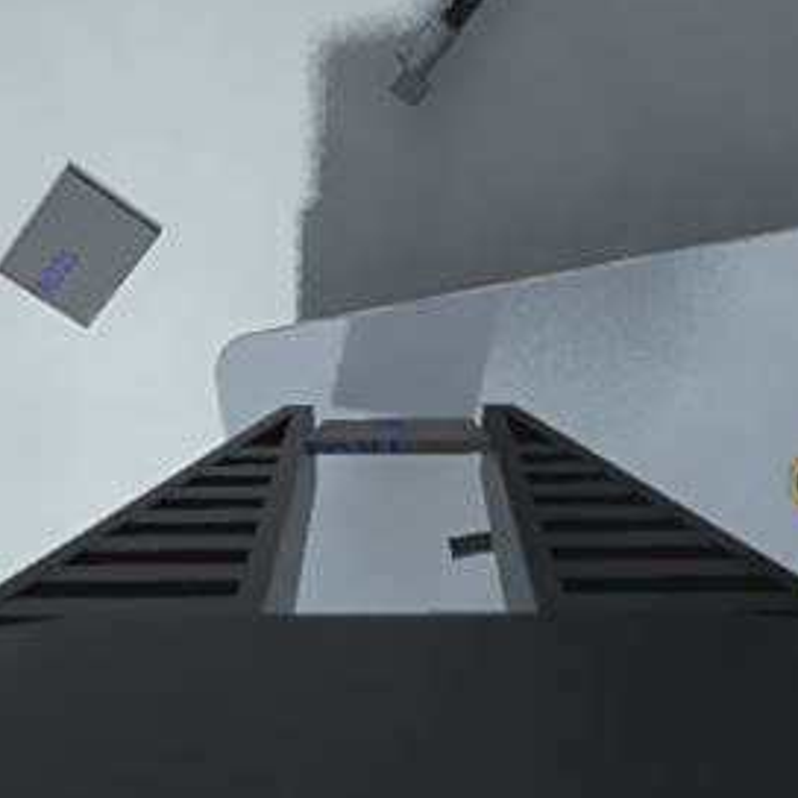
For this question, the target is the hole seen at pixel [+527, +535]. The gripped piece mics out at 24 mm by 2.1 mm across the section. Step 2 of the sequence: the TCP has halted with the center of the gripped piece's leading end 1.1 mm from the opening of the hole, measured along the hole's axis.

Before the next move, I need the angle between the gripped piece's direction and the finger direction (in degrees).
17.1
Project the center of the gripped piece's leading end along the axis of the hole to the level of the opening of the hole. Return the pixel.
(398, 425)
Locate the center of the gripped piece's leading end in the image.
(398, 424)
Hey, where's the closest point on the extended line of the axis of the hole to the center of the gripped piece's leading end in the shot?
(527, 535)
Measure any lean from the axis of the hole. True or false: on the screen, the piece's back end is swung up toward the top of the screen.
False
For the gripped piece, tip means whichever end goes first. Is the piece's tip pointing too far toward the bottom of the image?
No
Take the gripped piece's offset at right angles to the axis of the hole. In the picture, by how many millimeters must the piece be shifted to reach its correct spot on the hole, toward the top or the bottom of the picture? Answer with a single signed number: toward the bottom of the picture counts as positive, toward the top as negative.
+18 mm
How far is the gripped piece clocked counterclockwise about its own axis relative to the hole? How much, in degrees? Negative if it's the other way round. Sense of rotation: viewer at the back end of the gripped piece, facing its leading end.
-10.0
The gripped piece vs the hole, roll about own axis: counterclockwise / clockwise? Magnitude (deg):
10.0° clockwise
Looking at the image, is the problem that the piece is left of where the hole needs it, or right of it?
It's left of it.
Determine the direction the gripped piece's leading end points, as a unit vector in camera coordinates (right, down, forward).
[0.00, -0.10, 1.00]
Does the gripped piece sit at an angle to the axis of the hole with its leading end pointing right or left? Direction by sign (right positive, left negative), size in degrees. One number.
-3.8
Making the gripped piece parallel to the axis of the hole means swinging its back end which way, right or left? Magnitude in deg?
3.8° left
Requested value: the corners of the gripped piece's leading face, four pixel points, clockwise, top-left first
(325, 419), (471, 417), (471, 430), (325, 431)
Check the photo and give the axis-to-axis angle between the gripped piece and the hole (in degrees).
11.7
